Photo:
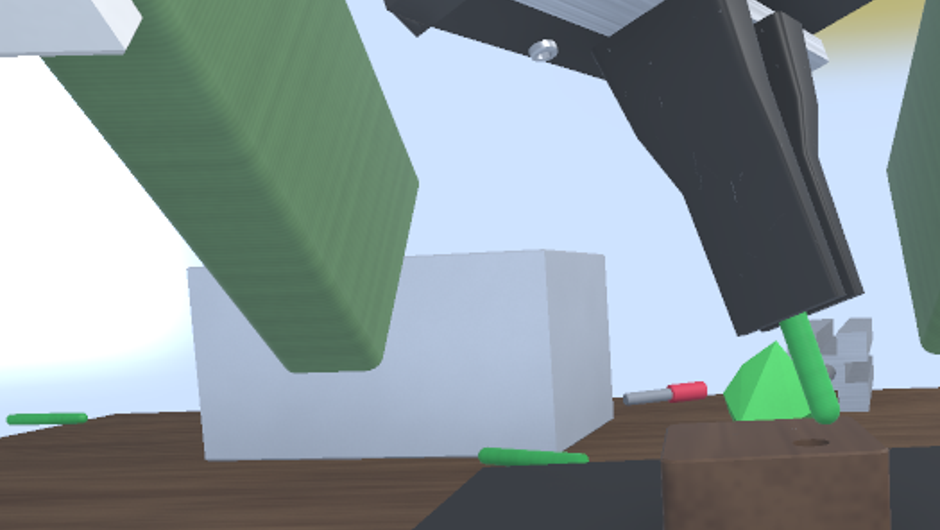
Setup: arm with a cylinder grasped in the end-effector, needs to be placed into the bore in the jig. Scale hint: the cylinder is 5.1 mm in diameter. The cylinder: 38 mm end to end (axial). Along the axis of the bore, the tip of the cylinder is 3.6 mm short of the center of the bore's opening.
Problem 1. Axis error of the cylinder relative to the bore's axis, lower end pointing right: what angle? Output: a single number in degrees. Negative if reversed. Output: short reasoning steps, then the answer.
Lower end at (830, 423)
10 mm back along its center line: (811, 369)
If it were straight, that would be at (828, 366)
The difference has a component of 17.5 px left
At about 5.77 px/mm, that's 17.5 / 5.77 = 3.0 mm
Its top leans asin(3.0 / 10) = 17° that way, so its lower end points right
Final answer: 17

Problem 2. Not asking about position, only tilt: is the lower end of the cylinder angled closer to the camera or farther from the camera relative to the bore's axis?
closer

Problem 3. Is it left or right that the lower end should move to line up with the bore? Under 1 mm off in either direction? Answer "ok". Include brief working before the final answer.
Lower end at (830, 423), bore at (811, 442)
Gap along the axis ≈ 3.6 mm
Pushed straight in, it lands at (830, 444)
Its miss has a component of 19.9 px right
Scale that way ≈ 5.71 px/mm
Offset = 19.9 / 5.71 = 3.5 mm
Final answer: left
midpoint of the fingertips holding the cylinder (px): (801, 314)
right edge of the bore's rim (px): (830, 442)
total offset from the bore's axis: 3.8 mm
